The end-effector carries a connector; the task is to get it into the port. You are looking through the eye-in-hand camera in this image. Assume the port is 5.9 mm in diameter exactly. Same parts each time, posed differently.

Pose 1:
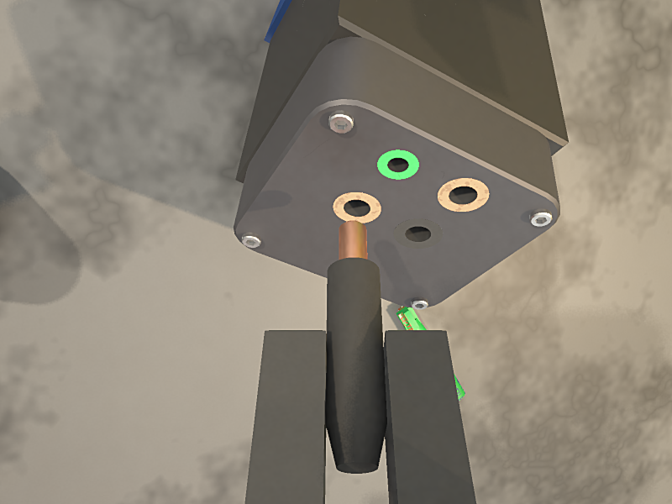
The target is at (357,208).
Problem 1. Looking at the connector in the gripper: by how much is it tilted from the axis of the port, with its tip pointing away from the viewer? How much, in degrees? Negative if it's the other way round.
0

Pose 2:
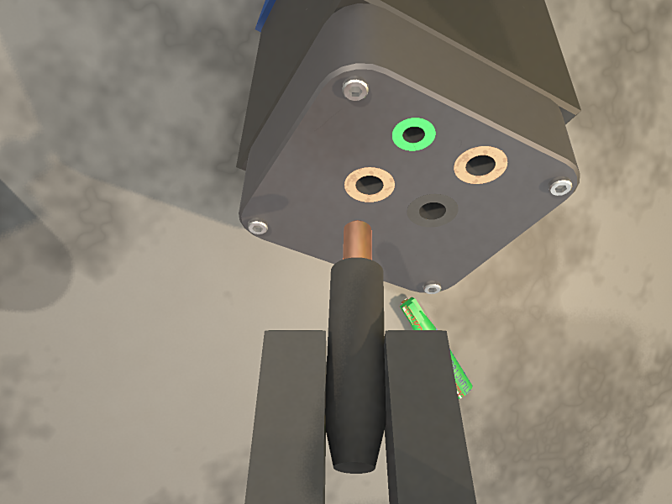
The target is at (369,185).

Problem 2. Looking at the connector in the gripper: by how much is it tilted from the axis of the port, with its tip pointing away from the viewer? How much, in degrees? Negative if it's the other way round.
-2

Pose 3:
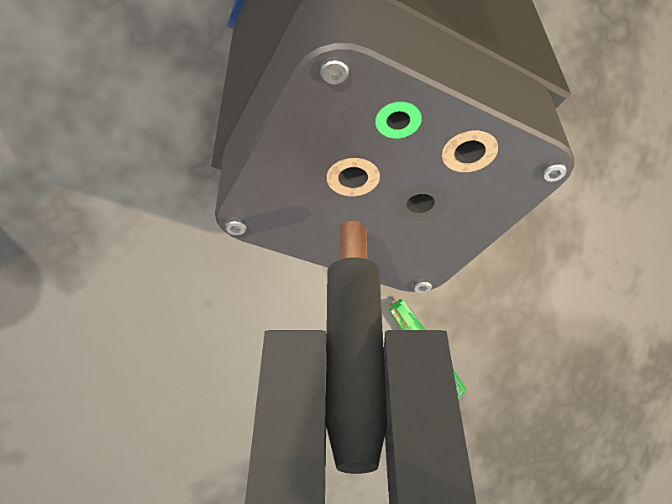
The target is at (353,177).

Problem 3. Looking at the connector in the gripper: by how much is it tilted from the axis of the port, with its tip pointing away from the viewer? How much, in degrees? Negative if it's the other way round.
-2

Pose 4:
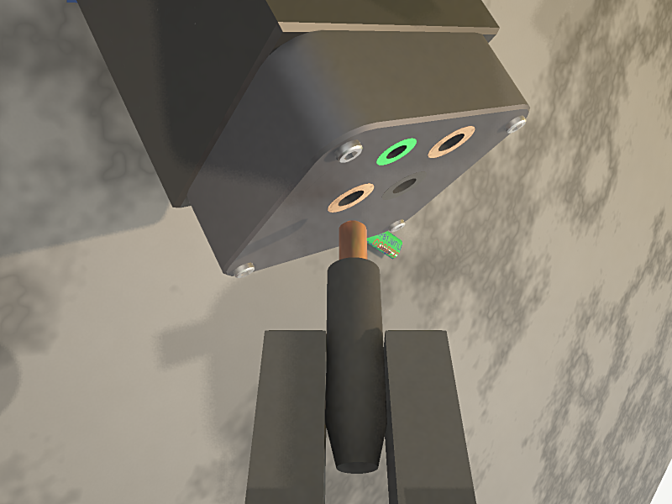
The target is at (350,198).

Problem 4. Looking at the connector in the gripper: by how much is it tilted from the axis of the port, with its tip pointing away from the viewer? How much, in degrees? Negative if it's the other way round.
27

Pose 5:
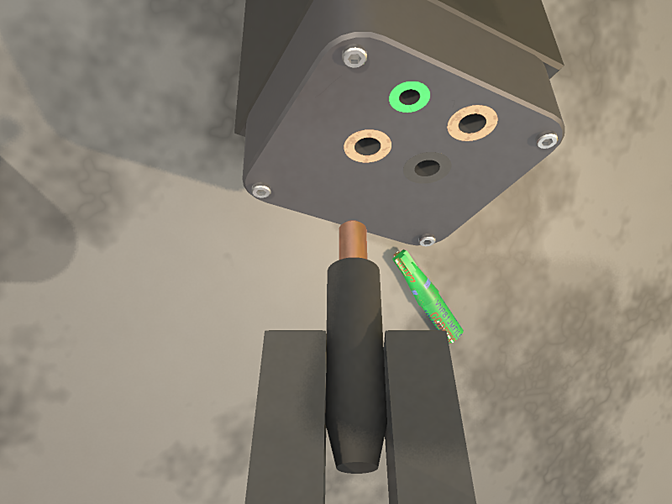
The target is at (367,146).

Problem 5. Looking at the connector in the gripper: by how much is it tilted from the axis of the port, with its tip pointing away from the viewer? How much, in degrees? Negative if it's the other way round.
3

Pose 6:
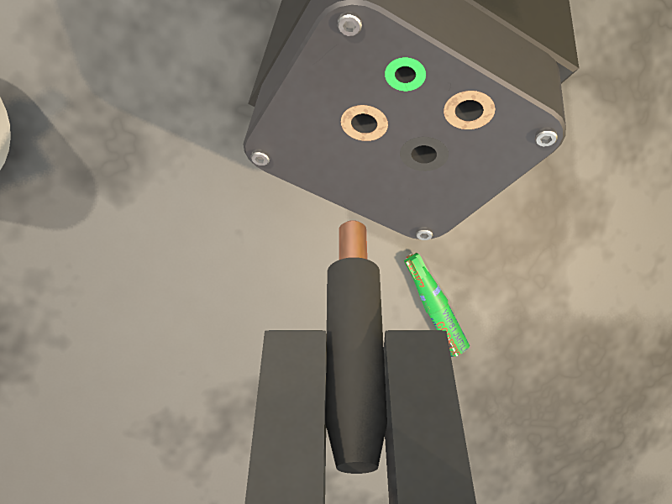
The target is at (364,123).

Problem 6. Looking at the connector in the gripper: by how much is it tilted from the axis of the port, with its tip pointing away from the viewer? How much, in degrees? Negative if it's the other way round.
1

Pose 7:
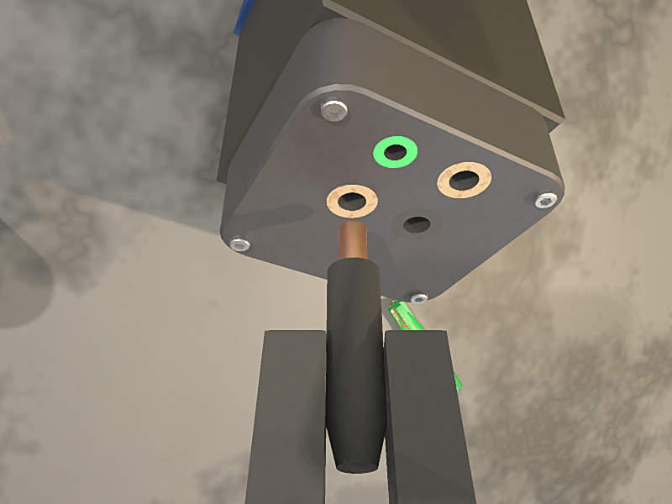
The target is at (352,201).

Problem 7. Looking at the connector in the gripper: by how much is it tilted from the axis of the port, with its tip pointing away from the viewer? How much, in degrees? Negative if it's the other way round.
0

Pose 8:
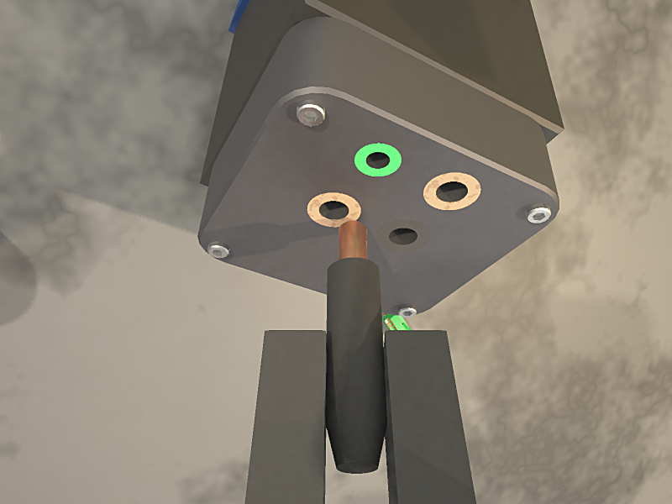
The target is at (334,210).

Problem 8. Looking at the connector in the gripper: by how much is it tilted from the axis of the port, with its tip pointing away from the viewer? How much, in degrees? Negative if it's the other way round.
0
